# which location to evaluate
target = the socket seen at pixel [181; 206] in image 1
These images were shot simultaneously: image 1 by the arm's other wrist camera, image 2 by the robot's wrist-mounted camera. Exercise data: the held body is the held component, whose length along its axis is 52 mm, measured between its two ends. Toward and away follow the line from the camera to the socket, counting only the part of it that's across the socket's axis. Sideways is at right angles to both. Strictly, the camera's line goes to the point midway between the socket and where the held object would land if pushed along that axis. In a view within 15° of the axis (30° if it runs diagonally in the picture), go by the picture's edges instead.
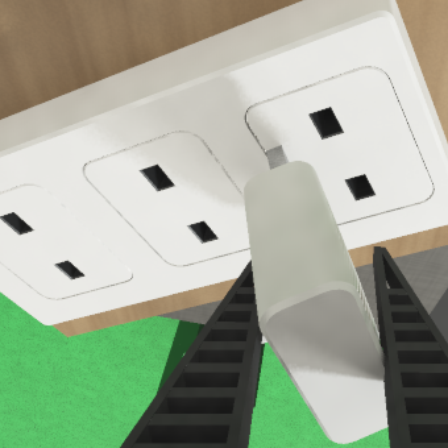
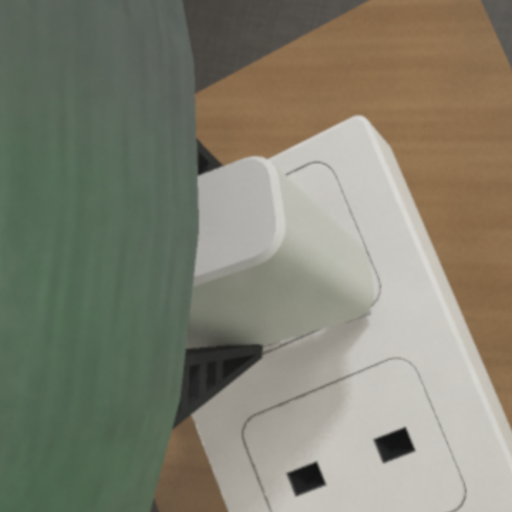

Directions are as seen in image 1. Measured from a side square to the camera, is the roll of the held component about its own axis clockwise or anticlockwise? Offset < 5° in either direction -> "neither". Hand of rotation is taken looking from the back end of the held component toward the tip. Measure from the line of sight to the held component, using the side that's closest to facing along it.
anticlockwise

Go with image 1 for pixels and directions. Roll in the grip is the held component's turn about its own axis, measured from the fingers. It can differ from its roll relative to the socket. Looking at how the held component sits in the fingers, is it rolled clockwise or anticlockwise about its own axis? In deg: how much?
anticlockwise, 18°

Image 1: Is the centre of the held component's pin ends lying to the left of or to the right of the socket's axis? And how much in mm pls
right, 26.7 mm

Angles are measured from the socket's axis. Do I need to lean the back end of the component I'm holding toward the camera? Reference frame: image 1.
No.

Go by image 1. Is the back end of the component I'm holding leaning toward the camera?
Yes.

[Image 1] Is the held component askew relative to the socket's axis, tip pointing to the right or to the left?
left

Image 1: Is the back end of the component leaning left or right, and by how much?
Right, 13°

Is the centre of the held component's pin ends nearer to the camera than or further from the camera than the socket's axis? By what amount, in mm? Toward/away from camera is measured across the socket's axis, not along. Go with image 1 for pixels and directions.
nearer, 17.0 mm

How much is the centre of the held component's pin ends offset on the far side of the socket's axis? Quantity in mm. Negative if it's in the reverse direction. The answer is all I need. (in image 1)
-17.0

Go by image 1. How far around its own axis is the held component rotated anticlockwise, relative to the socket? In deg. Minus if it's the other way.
-7

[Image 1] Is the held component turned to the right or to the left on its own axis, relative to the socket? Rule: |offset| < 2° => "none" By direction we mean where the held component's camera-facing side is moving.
right

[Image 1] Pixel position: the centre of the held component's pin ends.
(292, 189)

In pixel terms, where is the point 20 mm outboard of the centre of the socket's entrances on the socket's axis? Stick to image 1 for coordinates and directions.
(156, 268)

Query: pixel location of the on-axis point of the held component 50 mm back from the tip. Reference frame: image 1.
(339, 365)

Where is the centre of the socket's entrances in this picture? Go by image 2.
(349, 462)

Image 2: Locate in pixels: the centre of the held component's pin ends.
(312, 324)

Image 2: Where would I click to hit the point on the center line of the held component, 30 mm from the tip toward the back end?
(232, 289)

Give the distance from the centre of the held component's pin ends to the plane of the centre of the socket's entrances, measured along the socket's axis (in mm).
1.0 mm

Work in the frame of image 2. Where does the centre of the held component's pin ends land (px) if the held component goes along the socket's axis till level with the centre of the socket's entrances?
(313, 324)

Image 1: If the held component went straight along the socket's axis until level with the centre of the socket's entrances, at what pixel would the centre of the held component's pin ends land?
(293, 186)

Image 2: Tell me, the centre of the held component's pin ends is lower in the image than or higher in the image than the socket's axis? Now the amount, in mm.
higher, 30.4 mm

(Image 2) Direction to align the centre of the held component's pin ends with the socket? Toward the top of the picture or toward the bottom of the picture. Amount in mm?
down, 30.4 mm
